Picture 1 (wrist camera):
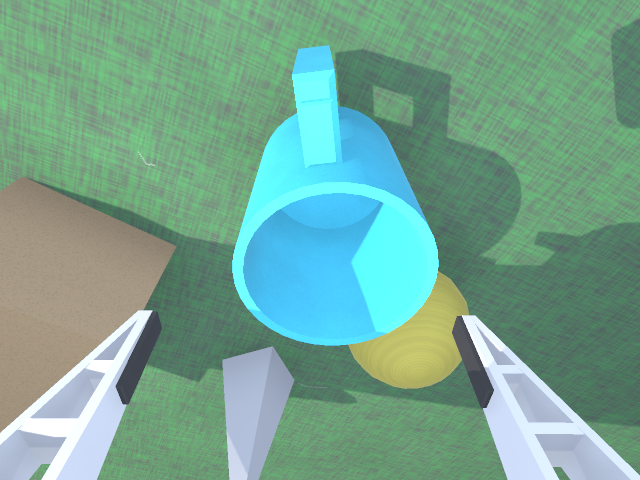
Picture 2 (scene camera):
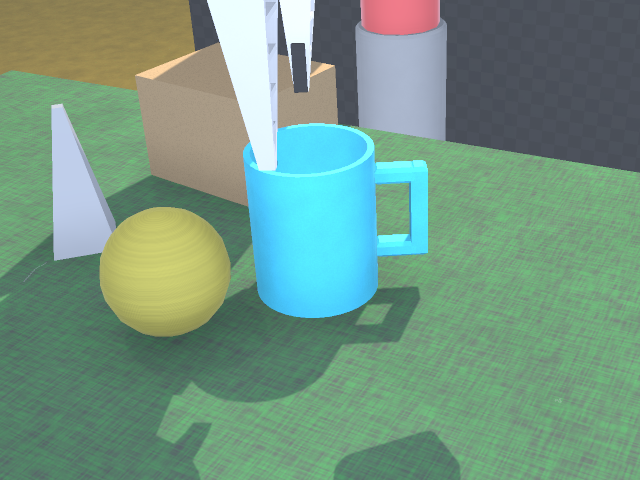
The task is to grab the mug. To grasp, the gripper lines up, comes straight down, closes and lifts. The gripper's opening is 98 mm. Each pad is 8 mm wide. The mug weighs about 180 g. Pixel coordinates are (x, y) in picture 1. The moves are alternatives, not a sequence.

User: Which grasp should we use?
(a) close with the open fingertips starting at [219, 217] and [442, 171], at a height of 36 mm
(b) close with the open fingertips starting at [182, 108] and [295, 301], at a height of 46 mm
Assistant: (a)
